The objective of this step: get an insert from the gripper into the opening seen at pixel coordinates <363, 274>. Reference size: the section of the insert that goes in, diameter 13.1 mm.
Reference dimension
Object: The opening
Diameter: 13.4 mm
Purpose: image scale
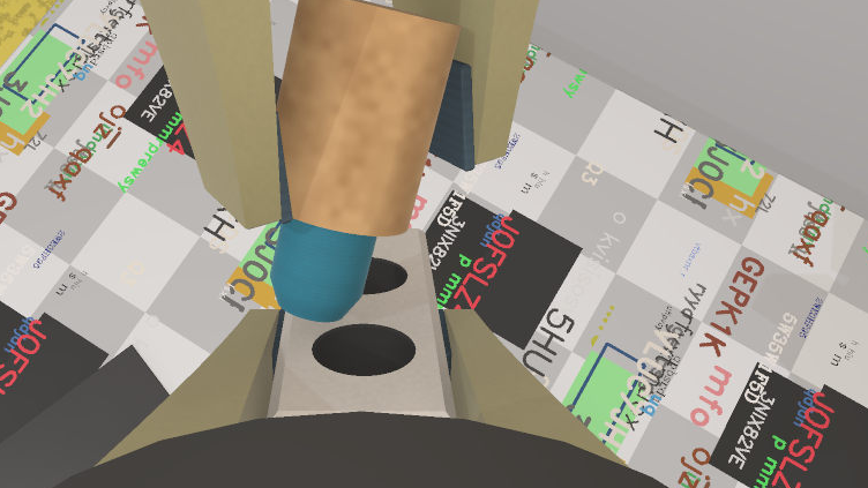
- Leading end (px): (310, 307)
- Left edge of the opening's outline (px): (321, 275)
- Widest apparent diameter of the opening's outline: 83 px
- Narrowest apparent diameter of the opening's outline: 36 px
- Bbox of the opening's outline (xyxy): [321, 257, 405, 293]
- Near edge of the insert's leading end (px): (310, 320)
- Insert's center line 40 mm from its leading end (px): (378, 19)
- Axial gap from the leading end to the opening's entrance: 3.4 mm
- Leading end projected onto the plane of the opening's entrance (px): (311, 328)
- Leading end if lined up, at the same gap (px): (363, 255)

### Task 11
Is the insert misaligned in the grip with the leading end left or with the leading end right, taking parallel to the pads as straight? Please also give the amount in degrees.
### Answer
Left, 21°

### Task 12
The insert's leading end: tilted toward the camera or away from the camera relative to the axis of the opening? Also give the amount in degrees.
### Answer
Toward, 7°

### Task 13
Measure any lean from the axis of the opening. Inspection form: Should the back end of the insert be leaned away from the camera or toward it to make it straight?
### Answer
The back end should be leaned 7° toward the camera.

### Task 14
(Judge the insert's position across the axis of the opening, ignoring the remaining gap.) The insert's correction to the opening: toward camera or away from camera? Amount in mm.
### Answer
Away from camera, 17.7 mm.

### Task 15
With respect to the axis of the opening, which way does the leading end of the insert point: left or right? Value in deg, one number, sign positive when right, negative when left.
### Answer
-14

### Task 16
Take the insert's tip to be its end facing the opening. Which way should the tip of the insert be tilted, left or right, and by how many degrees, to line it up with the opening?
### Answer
Right, 14 degrees
